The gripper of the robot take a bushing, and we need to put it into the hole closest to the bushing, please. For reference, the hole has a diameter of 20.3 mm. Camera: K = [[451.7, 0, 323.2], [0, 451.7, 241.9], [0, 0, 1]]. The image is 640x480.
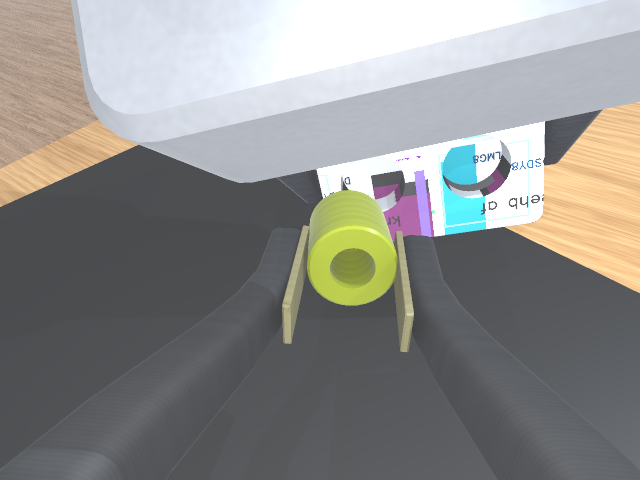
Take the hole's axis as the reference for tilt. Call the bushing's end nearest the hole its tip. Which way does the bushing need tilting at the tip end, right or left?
Right
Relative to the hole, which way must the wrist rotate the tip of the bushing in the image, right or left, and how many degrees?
Right, 5 degrees
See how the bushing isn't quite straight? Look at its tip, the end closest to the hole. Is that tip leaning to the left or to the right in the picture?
Left
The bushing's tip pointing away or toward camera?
away
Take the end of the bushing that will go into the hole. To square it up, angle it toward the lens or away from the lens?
Toward the lens
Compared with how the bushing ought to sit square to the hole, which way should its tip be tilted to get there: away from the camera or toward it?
Toward it
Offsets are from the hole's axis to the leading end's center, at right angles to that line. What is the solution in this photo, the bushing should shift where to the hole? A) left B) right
B
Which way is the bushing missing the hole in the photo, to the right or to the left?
It's missing it to the left.
